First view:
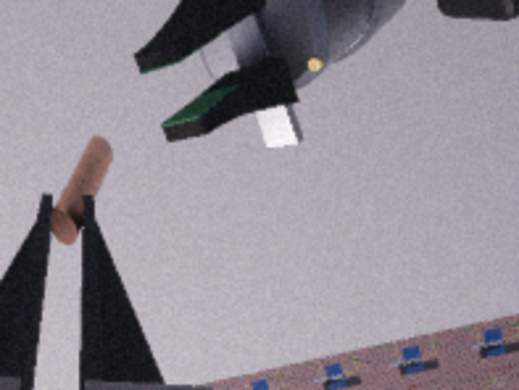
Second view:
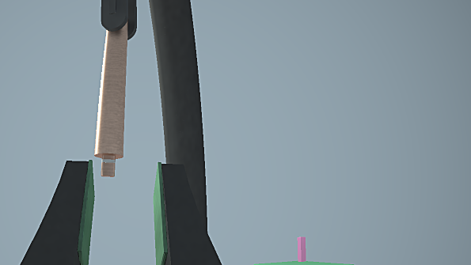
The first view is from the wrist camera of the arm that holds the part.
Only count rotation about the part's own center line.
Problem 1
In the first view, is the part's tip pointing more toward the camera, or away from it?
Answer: Away
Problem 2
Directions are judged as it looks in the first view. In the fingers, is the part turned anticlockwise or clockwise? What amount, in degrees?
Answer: Anticlockwise, 28.2 degrees
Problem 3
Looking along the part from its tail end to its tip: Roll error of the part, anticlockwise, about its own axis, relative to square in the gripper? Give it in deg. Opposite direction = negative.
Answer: 28.2
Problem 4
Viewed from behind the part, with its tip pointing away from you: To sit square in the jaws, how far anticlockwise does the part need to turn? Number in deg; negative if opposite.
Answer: -28.2
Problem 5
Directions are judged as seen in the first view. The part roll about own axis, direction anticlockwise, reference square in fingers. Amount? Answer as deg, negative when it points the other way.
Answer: 28.2
